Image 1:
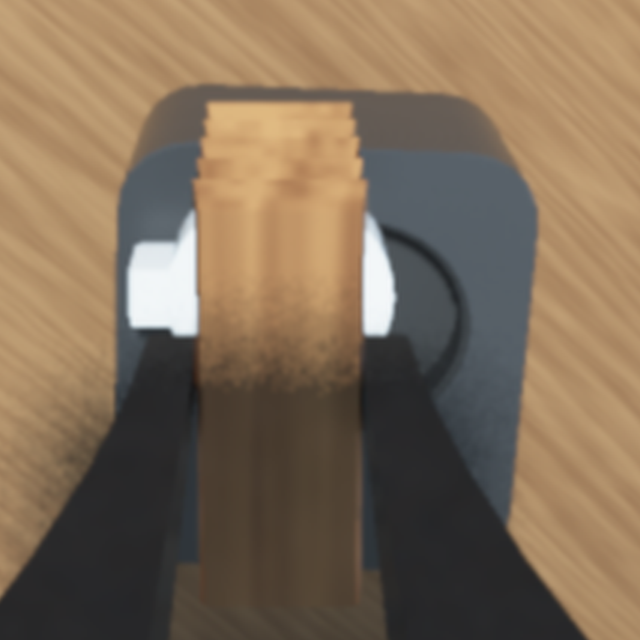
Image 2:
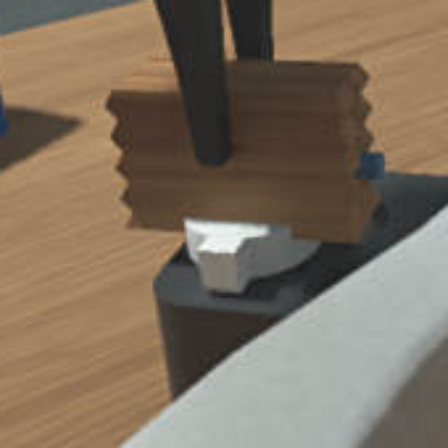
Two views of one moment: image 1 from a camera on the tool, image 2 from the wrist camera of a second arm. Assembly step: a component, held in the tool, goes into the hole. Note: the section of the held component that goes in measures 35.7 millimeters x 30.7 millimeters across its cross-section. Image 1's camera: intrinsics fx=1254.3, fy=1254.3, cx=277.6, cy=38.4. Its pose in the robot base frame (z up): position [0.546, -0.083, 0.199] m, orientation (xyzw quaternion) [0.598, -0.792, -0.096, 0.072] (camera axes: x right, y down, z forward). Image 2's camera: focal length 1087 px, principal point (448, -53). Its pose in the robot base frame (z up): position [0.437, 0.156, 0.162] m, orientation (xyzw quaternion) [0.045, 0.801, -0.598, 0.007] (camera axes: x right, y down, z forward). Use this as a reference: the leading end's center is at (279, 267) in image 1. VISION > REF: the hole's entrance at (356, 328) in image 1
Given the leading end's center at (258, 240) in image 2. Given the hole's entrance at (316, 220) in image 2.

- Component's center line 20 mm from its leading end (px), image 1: (279, 332)
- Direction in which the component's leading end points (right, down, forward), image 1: [0.00, -0.24, 0.97]
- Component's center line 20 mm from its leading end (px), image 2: (247, 161)
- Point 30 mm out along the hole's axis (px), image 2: (303, 102)
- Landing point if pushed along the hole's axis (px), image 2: (258, 244)
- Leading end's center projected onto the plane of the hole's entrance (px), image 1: (279, 265)
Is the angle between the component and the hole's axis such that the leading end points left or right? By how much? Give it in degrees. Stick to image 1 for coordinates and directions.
0°
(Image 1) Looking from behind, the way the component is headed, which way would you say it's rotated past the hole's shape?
Counterclockwise.
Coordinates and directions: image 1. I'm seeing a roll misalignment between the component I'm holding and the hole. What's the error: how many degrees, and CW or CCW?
2° CCW
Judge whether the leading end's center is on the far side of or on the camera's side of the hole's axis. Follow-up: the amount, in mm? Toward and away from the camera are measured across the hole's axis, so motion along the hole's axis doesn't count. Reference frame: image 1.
10.8 mm to the camera's side
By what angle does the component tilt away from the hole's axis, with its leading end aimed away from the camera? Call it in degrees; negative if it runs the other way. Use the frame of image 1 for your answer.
0
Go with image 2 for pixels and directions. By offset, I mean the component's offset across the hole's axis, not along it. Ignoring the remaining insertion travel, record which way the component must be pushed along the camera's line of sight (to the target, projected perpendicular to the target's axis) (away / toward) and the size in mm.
Away, 6.3 mm
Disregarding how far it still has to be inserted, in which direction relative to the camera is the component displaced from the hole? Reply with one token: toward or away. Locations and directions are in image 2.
toward
